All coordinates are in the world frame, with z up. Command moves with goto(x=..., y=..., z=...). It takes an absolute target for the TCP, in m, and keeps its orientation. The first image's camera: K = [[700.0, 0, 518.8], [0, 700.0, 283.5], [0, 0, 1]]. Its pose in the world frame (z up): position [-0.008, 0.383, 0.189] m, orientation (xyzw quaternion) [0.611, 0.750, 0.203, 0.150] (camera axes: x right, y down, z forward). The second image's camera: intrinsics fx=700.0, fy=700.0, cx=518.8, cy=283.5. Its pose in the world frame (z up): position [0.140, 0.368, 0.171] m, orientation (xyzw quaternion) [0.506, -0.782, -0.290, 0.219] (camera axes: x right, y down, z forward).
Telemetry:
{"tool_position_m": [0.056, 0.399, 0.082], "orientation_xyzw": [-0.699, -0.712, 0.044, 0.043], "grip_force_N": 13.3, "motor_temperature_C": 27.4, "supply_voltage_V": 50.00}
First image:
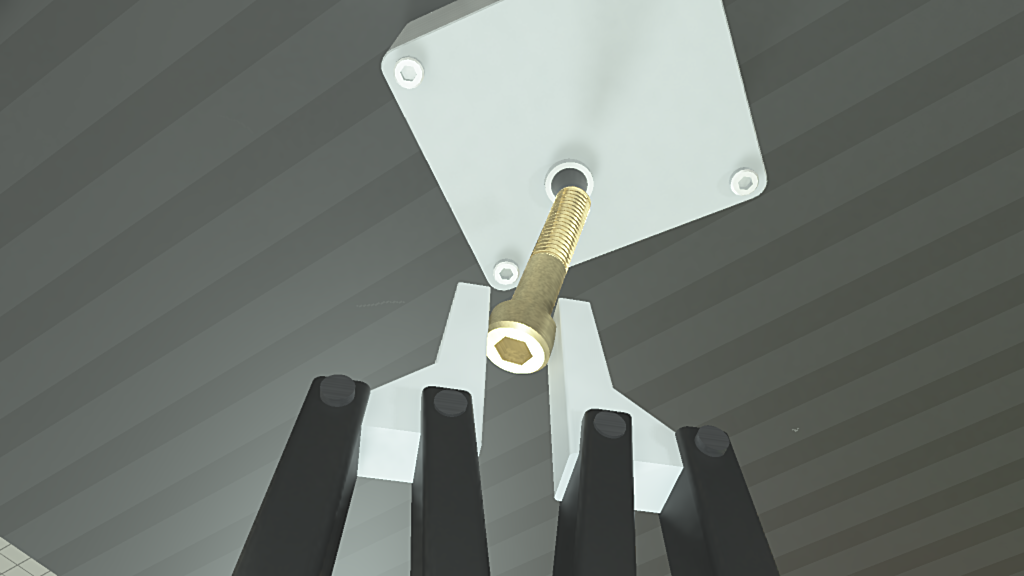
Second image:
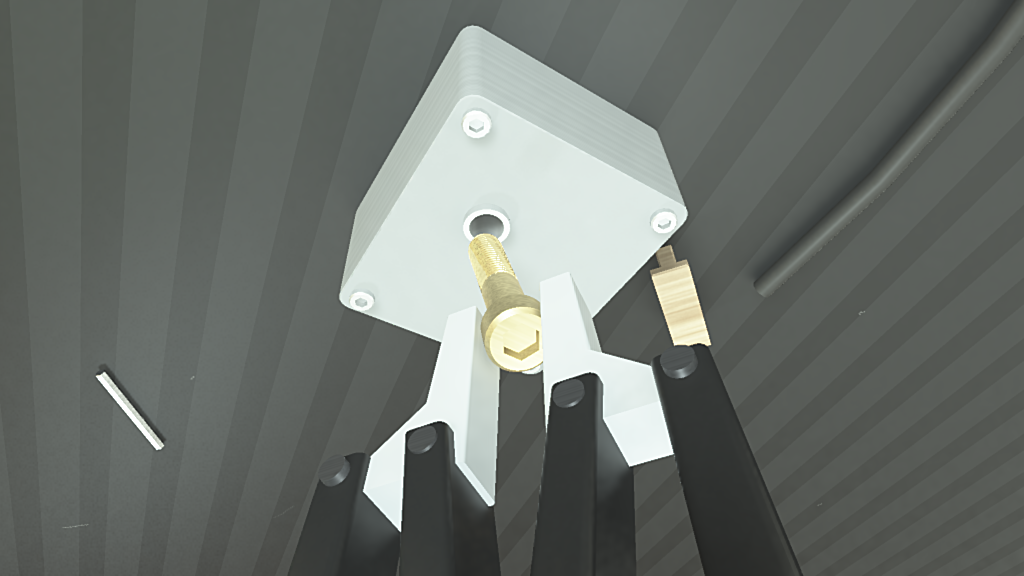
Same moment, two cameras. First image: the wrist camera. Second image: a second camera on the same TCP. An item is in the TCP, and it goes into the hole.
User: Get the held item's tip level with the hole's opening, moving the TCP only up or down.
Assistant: goto(x=0.056, y=0.399, z=0.074)
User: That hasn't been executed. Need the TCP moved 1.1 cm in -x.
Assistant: goto(x=0.045, y=0.399, z=0.082)
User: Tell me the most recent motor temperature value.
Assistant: 27.4 C
